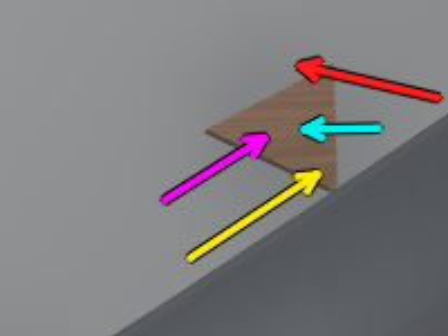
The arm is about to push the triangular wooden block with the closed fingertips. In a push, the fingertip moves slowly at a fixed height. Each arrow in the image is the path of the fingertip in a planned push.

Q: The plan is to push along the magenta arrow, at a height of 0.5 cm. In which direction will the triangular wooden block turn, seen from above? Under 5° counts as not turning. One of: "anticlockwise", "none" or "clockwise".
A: clockwise
